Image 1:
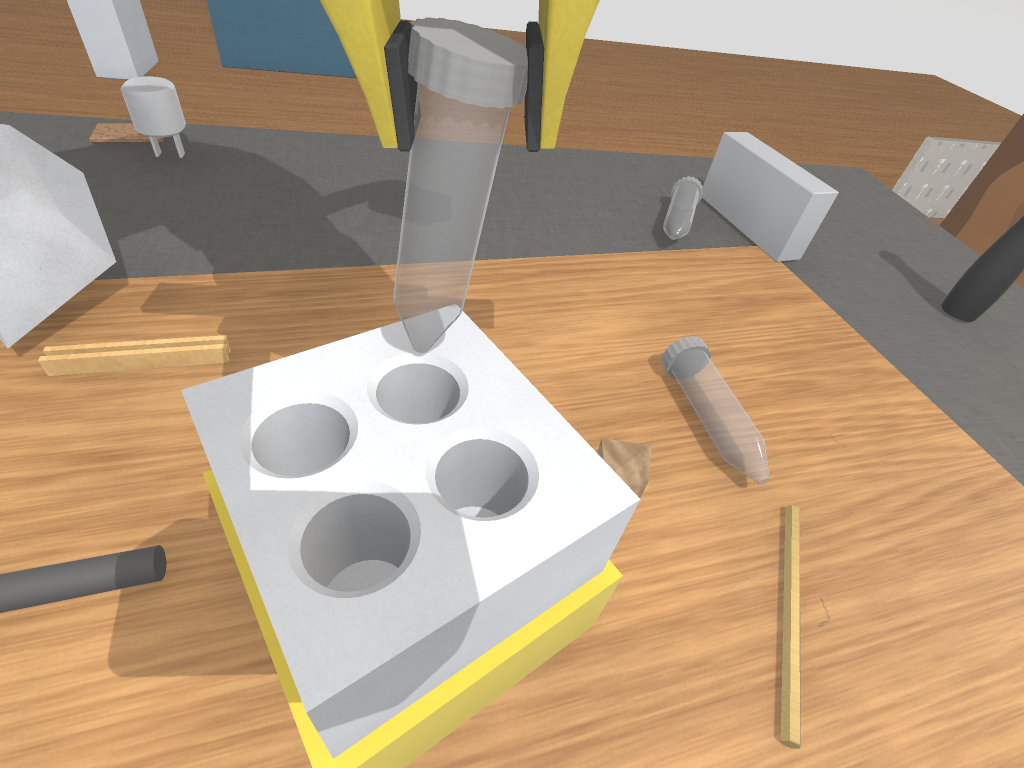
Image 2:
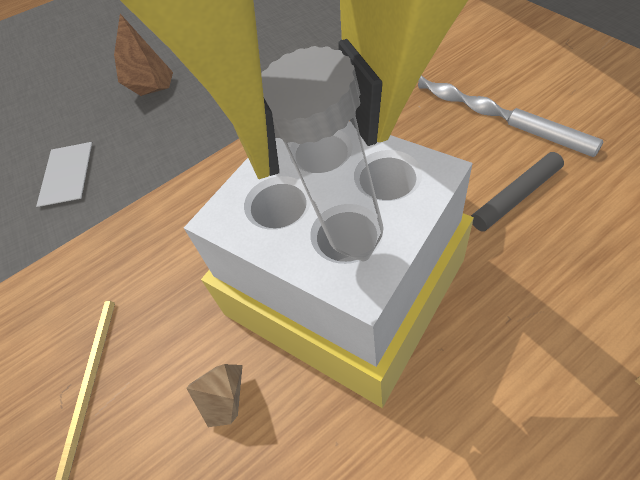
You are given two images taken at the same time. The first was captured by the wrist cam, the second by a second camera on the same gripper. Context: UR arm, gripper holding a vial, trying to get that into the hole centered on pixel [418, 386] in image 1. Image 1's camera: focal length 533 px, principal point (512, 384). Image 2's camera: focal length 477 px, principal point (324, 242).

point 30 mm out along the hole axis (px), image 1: (417, 276)
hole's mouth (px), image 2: (346, 232)
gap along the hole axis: 1.8 mm
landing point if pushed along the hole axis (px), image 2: (364, 258)
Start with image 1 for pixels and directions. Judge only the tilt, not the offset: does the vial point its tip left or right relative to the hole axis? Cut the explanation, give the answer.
left
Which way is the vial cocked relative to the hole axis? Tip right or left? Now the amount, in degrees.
left, 7°
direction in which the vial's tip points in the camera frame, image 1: [-0.25, 0.68, 0.69]
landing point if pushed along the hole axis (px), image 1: (420, 352)
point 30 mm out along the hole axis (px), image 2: (337, 167)
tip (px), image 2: (363, 255)
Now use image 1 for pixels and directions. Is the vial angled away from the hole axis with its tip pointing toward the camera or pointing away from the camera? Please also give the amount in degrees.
away, 1°
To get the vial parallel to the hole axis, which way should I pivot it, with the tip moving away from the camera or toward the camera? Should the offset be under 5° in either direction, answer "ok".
ok
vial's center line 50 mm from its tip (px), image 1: (456, 143)
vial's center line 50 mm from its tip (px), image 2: (323, 141)
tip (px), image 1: (420, 347)
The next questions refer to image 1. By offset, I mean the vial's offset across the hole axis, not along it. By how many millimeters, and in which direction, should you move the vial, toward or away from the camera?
11.4 mm toward the camera
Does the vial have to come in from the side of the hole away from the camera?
Yes
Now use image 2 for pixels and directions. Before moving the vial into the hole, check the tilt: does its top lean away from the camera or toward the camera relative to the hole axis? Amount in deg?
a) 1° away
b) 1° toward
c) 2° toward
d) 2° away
c
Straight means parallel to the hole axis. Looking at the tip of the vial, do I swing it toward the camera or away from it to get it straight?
Toward
